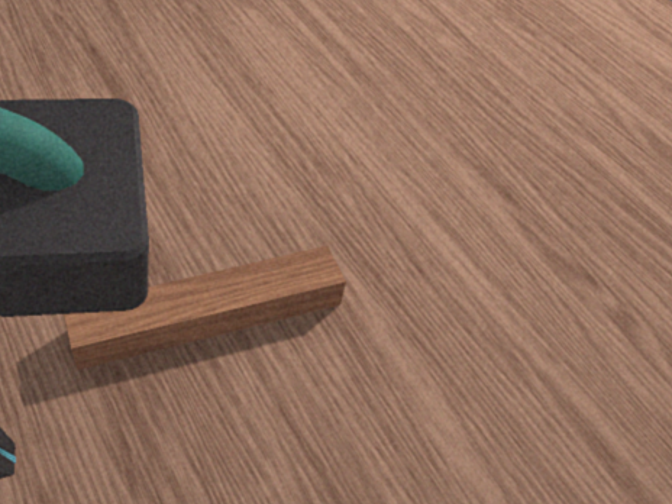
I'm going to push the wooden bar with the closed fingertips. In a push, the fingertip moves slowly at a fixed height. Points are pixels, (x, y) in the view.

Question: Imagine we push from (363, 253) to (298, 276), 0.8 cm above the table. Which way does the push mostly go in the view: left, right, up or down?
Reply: left

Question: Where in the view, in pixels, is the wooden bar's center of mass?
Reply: (206, 305)

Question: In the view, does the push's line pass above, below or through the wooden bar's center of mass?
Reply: Through it

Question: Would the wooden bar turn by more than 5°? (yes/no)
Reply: no
